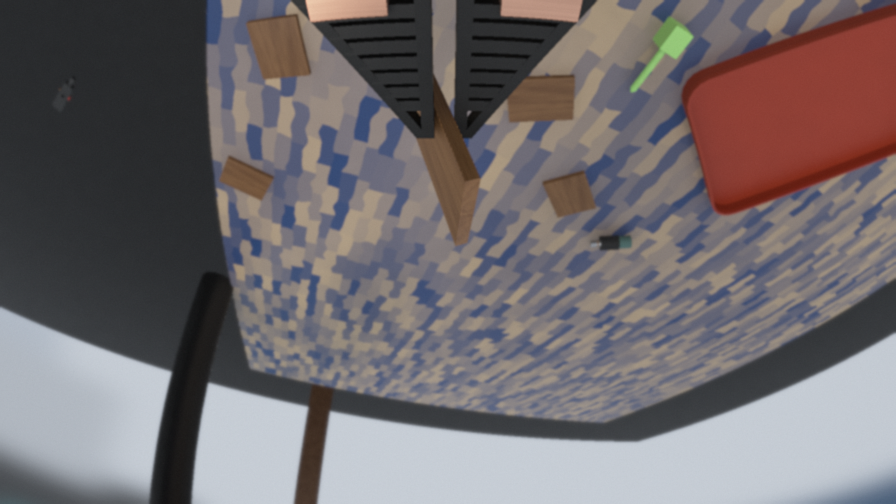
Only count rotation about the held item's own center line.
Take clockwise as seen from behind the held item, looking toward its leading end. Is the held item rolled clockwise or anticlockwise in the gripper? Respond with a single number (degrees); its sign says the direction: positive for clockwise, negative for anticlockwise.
-18
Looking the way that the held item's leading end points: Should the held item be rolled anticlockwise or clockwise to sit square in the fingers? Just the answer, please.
clockwise
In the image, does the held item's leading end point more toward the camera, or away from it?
away
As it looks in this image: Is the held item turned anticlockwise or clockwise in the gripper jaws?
anticlockwise
